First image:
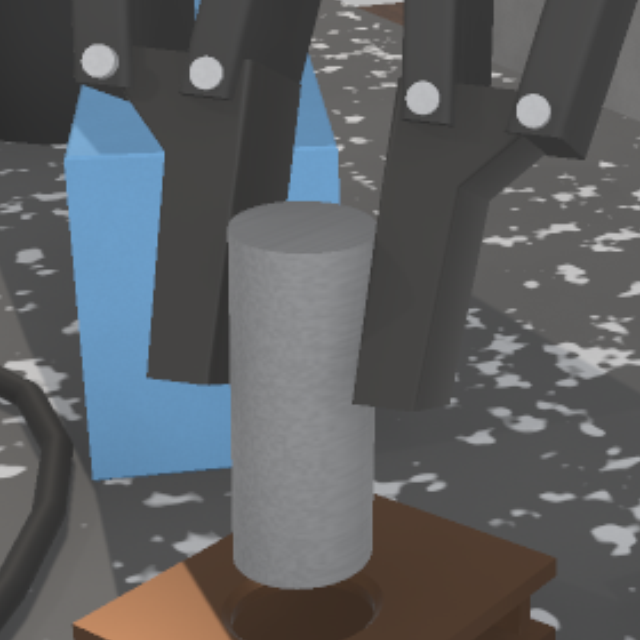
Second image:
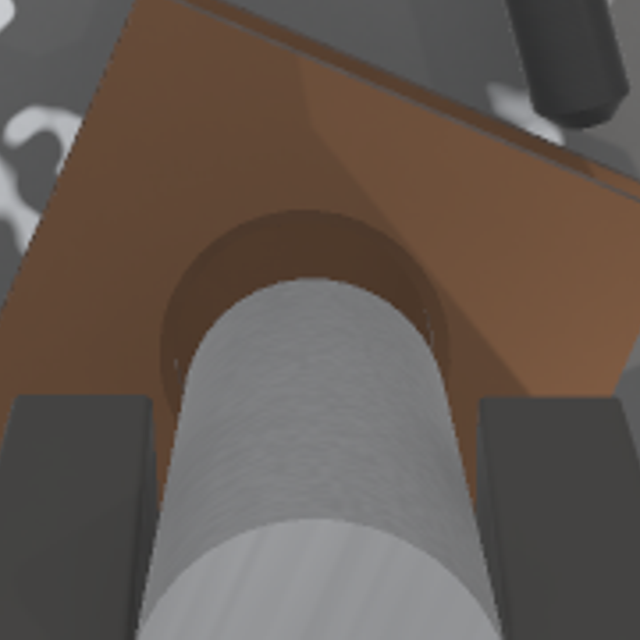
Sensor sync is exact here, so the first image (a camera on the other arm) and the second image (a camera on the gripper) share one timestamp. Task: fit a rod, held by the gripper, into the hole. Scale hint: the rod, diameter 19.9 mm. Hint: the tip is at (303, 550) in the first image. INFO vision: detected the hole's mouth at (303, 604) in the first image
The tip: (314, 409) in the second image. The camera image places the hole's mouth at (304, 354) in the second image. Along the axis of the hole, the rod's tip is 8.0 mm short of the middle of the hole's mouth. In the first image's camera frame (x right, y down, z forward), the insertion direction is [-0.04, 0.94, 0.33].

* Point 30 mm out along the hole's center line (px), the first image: (295, 421)
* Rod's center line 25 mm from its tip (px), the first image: (303, 399)
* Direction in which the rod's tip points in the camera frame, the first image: [-0.09, 0.93, 0.35]
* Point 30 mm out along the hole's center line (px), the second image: (327, 491)
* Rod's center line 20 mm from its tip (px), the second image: (316, 500)
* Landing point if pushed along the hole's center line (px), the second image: (308, 377)
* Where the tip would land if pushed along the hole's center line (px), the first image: (305, 597)
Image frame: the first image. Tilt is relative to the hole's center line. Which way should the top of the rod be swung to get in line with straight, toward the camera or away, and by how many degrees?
Away from the camera, 2°
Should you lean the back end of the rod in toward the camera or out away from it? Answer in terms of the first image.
away
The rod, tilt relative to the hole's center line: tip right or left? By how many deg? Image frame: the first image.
2° left
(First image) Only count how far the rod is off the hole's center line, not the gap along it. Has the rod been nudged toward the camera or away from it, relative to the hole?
Away from it
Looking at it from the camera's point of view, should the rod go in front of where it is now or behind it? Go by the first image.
front
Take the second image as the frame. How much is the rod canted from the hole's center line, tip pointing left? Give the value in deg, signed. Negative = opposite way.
-3
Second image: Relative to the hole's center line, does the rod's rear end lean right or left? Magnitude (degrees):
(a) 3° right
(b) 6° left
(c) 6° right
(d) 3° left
d
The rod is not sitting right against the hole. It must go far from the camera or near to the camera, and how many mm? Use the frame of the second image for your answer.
Near to the camera, by 1.9 mm.
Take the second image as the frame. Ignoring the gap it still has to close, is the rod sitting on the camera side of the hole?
No
